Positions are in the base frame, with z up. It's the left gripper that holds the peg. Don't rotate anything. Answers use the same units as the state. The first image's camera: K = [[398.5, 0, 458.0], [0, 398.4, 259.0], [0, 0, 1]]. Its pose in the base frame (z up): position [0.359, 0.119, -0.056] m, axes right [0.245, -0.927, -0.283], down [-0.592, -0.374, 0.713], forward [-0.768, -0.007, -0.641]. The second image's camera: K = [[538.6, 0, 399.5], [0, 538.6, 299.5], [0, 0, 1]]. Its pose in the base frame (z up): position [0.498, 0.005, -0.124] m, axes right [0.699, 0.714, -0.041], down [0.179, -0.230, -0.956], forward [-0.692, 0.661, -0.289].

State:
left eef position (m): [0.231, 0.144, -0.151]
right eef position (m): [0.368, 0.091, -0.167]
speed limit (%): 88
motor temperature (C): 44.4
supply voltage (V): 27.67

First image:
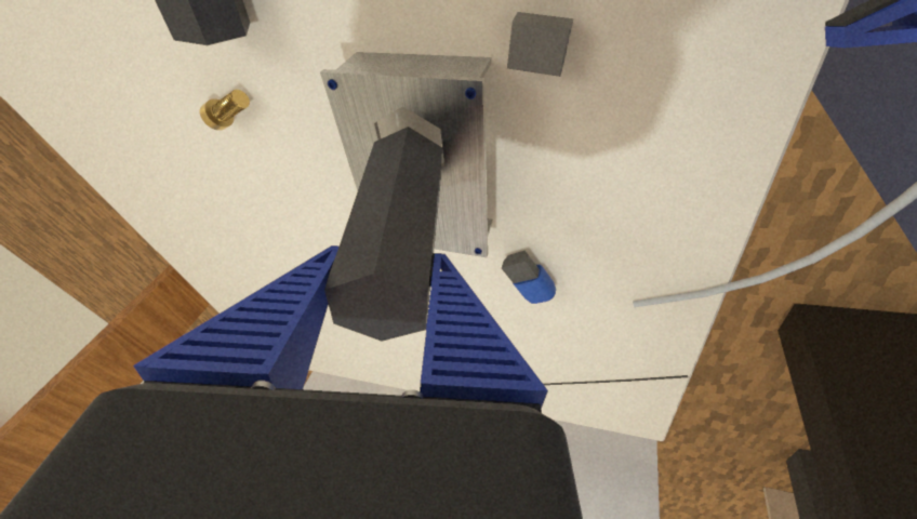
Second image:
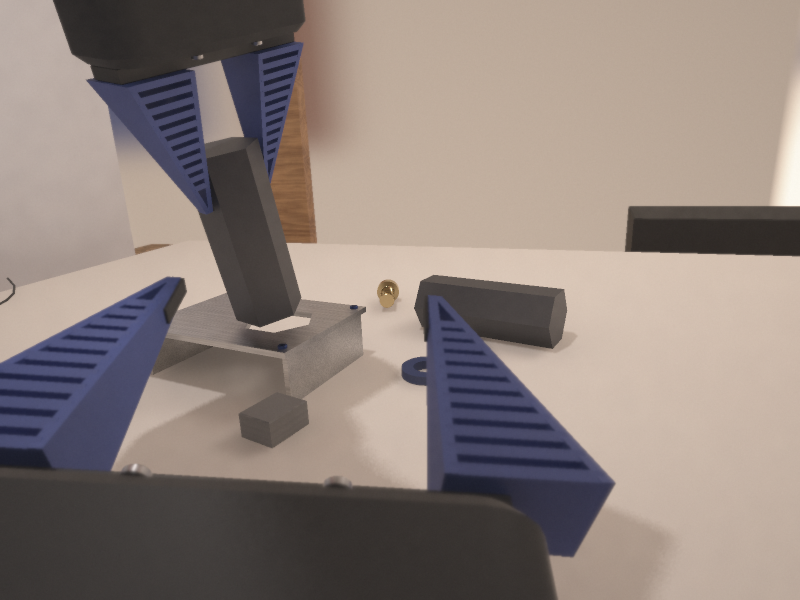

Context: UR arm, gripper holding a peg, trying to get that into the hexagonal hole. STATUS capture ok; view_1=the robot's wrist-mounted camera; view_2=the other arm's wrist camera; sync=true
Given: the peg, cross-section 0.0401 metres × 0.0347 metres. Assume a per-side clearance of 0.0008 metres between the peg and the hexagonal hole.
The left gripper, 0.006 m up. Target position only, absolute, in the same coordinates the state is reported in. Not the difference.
[0.231, 0.144, -0.145]
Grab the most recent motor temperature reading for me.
44.4 C
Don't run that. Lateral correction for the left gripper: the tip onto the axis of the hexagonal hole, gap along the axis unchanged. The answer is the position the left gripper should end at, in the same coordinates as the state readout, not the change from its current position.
[0.236, 0.147, -0.151]
